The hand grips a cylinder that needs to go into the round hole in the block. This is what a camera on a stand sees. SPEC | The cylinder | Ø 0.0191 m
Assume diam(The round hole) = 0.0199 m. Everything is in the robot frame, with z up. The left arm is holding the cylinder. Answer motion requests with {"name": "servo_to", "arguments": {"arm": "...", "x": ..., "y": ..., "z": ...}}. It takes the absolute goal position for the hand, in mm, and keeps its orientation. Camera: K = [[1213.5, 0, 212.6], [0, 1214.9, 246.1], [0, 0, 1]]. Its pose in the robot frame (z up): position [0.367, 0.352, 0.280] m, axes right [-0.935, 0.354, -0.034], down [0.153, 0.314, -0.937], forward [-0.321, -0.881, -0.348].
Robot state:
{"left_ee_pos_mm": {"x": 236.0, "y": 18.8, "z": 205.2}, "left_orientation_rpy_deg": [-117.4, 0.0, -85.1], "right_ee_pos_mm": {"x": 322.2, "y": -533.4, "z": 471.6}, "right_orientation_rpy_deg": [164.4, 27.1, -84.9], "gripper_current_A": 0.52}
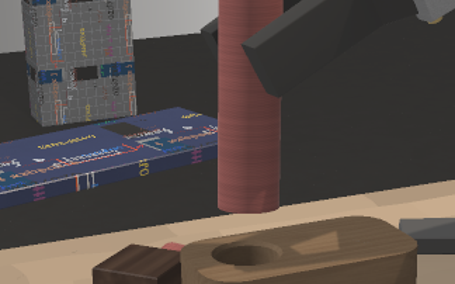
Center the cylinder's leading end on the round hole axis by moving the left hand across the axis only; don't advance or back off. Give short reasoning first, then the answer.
Now at {"x": 236.0, "y": 18.8, "z": 205.2}
Move by {"x": 0.9, "y": 0.0, "z": 0.0}
x: 236.0 + 0.9 = 236.9
y: 18.8 + 0.0 = 18.8
z: 205.2 + 0.0 = 205.2
Final answer: {"name": "servo_to", "arguments": {"arm": "left", "x": 236.9, "y": 18.8, "z": 205.2}}
